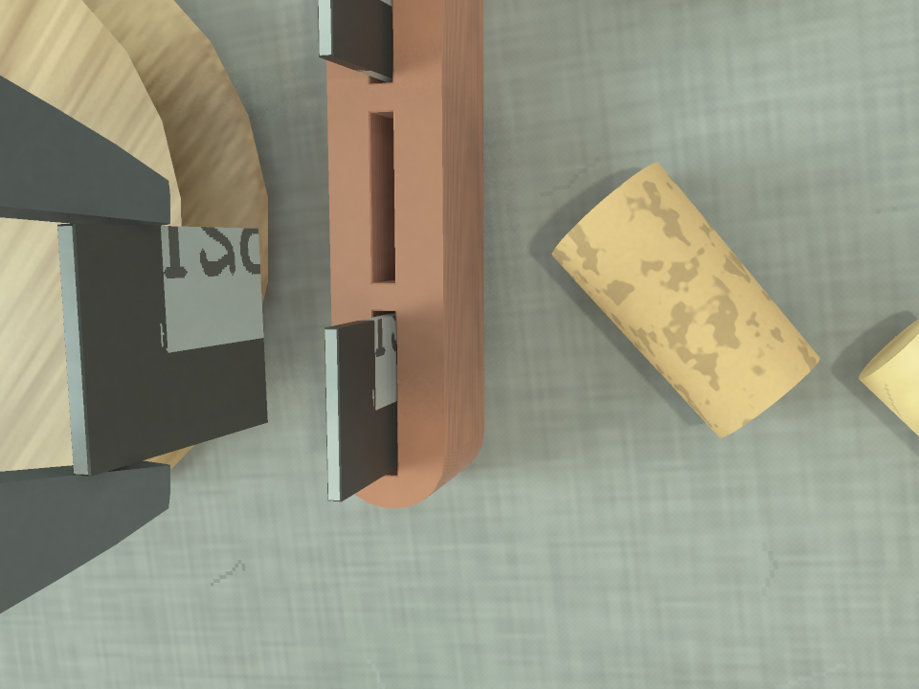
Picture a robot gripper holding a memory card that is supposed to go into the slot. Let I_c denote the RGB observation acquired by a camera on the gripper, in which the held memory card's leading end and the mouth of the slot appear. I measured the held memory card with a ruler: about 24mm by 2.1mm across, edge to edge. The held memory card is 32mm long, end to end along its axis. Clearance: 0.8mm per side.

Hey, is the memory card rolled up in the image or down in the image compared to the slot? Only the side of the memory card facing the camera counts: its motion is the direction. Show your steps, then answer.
Across its leading end, its midline runs from (251, 228) to (261, 422)
Matched to the slot, that would run from (254, 228) to (258, 421)
So it's rolled about 2° up in the image
So: Up
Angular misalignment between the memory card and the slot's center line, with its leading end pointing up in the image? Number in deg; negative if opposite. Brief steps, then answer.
Leading end at (256, 326)
30 mm back along its center line: (87, 349)
If it were straight, that would be at (102, 354)
The difference has a component of 5.7 px up in the image
At about 10.37 px/mm, that's 5.7 / 10.37 = 0.5 mm
Its tail end leans asin(0.5 / 30) = 1° that way, so its leading end points down in the image
So: -1
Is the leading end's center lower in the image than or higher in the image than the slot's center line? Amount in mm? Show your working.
Leading end at (256, 326), slot at (382, 198)
Gap along the axis ≈ 32.3 mm
Pushed straight in, it lands at (360, 307)
Its miss has a component of 107.3 px down in the image
Scale that way ≈ 6.59 px/mm
Offset = 107.3 / 6.59 = 16.3 mm
So: Lower, 16.3 mm
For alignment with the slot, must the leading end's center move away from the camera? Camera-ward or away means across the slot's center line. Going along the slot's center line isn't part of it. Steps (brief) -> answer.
Leading end at (256, 326), slot at (382, 198)
Gap along the axis ≈ 32.3 mm
Pushed straight in, it lands at (360, 307)
Its miss has a component of 29.6 px away from the camera
Scale that way ≈ 6.07 px/mm
Offset = 29.6 / 6.07 = 4.9 mm
So: No
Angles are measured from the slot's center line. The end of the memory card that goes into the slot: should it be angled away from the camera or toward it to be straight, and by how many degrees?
Away from the camera, 3°
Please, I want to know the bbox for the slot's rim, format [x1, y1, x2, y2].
[369, 111, 395, 283]
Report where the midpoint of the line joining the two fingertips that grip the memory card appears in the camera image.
(154, 344)
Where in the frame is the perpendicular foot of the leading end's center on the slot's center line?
(282, 190)
